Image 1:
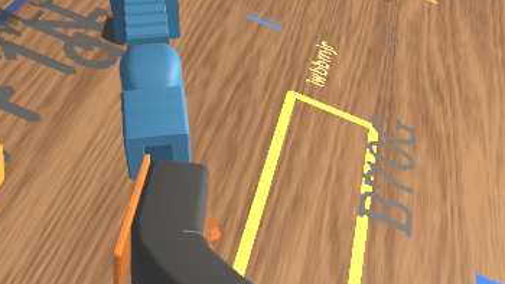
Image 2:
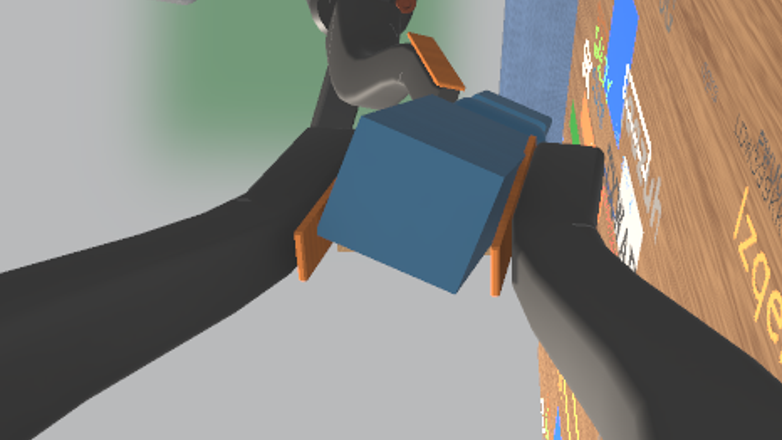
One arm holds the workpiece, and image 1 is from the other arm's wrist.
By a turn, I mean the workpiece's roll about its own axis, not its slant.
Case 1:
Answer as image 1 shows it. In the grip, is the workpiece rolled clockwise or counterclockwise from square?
Counterclockwise
